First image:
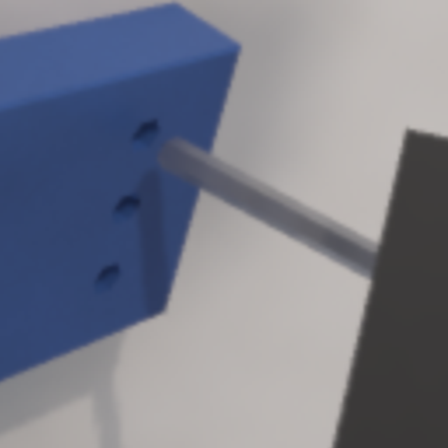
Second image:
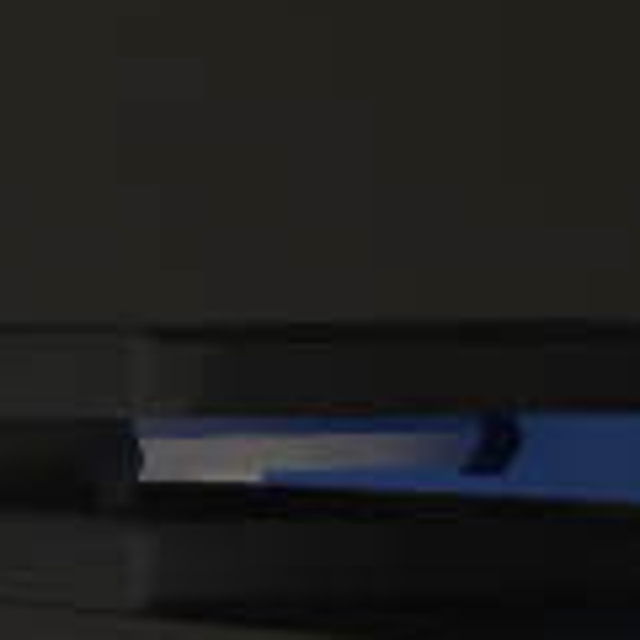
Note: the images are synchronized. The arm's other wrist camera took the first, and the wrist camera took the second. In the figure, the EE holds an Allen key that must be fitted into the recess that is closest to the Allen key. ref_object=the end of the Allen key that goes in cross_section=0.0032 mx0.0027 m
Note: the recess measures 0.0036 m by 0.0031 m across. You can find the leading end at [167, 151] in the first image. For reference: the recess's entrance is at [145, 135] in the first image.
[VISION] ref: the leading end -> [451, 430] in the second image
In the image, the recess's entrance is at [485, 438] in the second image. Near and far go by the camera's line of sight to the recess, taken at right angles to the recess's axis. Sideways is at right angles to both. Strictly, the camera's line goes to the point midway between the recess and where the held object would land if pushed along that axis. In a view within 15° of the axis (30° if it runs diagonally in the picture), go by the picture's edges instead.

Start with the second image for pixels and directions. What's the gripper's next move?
Swing the Allen key's rear end 5° toward the top of the picture, pivoting on its leading end. Then guide it straight in.
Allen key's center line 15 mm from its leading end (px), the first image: [293, 218]
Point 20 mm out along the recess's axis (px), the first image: [303, 244]
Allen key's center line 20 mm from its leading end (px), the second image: [188, 436]
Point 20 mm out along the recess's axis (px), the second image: [245, 397]
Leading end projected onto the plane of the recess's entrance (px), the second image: [483, 436]
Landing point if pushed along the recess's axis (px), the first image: [145, 136]
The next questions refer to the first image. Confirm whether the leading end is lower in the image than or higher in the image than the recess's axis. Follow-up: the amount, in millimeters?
0.0 mm
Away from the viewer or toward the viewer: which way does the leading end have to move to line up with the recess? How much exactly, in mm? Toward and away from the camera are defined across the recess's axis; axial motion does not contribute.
0.1 mm toward
